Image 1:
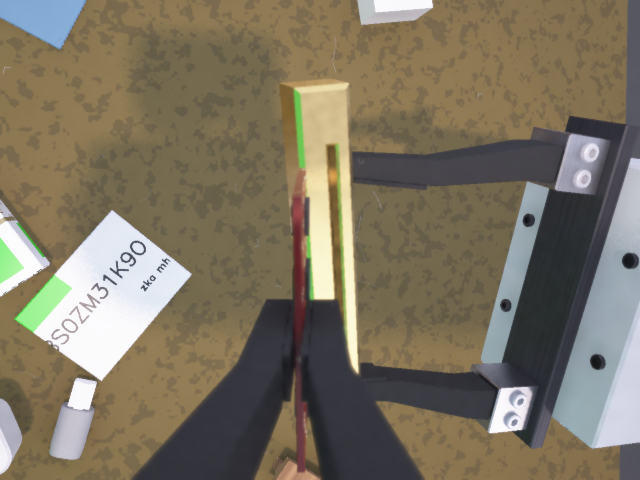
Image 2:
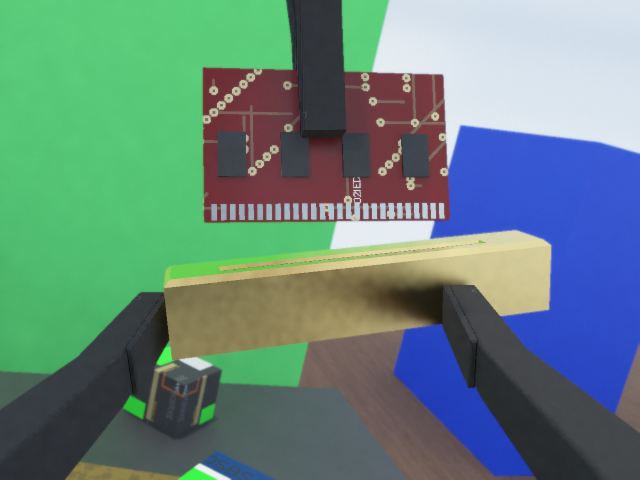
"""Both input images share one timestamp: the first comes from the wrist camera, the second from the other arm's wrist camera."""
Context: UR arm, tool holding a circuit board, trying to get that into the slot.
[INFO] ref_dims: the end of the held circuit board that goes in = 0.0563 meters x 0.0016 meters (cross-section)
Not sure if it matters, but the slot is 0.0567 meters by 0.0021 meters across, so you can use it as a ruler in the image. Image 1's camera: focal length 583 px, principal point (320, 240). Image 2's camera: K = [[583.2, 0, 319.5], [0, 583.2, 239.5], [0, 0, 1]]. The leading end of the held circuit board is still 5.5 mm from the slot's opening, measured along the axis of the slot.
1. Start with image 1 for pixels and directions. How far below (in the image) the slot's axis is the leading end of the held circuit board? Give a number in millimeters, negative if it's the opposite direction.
3.7

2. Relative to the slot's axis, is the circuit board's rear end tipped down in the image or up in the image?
Up

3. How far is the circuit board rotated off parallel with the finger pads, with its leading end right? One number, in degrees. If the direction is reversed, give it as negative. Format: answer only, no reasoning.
-1

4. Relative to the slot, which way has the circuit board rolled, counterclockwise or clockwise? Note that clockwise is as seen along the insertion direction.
Clockwise
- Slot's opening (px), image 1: (338, 255)
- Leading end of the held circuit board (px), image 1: (304, 281)
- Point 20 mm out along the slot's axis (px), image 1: (365, 285)
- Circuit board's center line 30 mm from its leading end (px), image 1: (299, 333)
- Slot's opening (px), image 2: (357, 254)
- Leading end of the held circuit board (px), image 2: (330, 221)
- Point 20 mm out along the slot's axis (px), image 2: (354, 159)
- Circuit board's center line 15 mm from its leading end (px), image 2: (328, 156)
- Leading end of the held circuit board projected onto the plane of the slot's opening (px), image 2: (331, 245)
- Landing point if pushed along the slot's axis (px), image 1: (298, 273)

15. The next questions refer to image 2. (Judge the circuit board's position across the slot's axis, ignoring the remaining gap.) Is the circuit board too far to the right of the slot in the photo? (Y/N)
N
